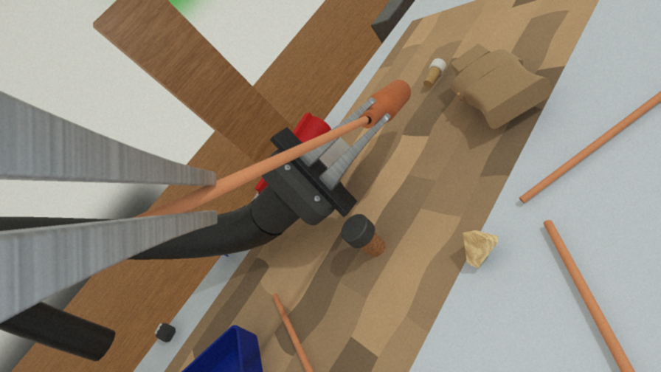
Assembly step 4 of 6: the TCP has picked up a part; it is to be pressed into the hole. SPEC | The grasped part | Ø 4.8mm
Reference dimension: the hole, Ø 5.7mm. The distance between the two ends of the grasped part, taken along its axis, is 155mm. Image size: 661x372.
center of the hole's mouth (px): x=367, y=120
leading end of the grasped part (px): x=365, y=120
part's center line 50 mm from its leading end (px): x=327, y=137
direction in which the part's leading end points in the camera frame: [0.47, -0.34, 0.82]
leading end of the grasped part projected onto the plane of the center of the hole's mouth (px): x=368, y=117
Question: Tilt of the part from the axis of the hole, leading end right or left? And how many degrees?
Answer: right, 8 degrees
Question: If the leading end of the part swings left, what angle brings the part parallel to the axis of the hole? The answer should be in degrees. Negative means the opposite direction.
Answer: 8
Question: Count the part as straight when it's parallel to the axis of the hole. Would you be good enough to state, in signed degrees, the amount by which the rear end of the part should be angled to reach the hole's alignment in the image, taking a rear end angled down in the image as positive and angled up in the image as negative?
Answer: +2°
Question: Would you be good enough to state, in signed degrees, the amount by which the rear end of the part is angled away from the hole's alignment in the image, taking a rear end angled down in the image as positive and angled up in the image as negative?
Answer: -2°
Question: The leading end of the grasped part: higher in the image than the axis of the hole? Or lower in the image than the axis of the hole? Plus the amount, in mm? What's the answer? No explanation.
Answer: higher, 2 mm
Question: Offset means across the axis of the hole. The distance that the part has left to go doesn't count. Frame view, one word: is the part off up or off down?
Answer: up
